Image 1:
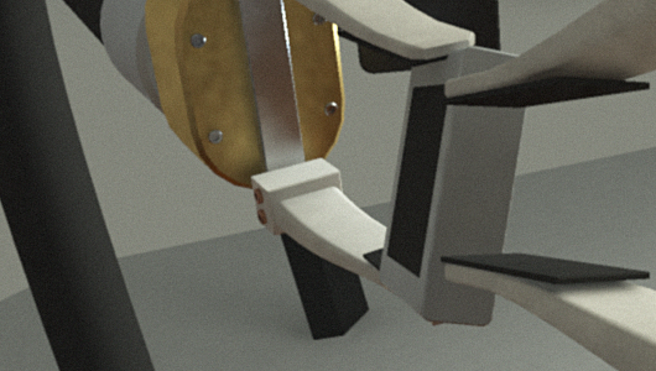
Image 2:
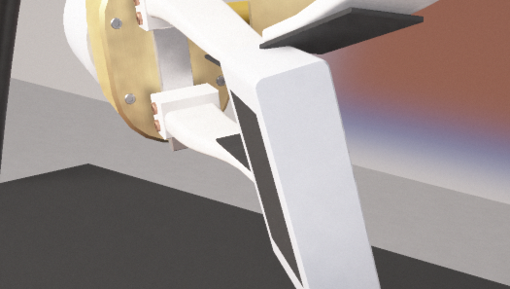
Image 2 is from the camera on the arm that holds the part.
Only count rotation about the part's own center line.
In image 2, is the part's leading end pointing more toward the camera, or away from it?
away

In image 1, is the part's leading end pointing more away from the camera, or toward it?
toward

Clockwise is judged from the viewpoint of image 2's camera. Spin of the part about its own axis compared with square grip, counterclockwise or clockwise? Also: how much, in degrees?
counterclockwise, 19°

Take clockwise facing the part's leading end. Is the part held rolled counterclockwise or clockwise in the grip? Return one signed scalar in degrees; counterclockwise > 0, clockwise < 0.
-19

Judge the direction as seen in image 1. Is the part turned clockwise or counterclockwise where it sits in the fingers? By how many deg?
clockwise, 19°
